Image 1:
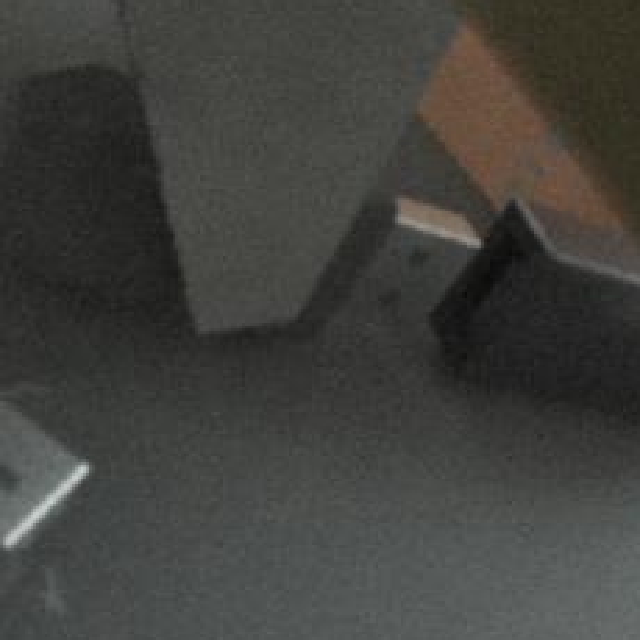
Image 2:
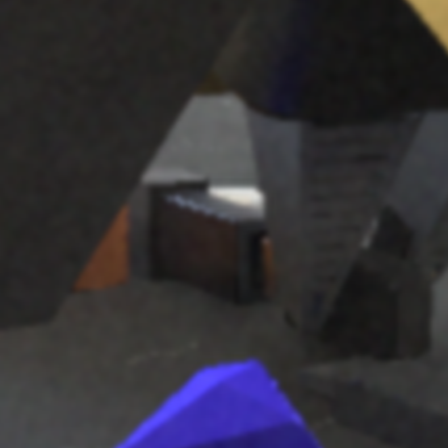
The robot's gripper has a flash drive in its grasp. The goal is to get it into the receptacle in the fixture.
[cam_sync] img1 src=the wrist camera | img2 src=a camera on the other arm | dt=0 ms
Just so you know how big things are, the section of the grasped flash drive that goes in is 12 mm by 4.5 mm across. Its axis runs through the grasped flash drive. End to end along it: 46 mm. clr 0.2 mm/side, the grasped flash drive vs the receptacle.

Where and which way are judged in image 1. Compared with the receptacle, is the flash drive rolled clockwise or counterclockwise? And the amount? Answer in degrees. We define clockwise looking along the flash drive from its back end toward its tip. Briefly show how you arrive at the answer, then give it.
Across its tip, its midline runs from (410, 318) to (474, 230)
Matched to the receptacle, that would run from (410, 318) to (474, 230)
So it's rolled about 0°
Answer: 0°
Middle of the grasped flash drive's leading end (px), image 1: (441, 275)
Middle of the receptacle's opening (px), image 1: (485, 287)
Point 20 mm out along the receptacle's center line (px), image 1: (325, 243)
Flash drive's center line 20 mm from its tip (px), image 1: (270, 228)
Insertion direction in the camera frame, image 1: [0.88, 0.22, 0.43]
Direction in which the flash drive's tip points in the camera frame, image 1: [0.88, 0.23, 0.42]
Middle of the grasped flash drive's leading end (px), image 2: (275, 267)
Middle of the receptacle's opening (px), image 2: (259, 261)
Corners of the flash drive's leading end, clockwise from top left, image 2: (265, 238), (285, 236), (284, 295), (264, 297)
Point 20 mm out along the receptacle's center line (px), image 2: (313, 281)
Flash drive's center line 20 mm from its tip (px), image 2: (330, 288)
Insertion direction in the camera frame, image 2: [-0.31, -0.15, 0.94]
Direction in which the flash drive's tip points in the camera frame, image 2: [-0.30, -0.15, 0.94]
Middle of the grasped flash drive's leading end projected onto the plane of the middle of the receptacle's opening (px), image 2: (259, 261)
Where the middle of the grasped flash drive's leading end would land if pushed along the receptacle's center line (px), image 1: (485, 287)
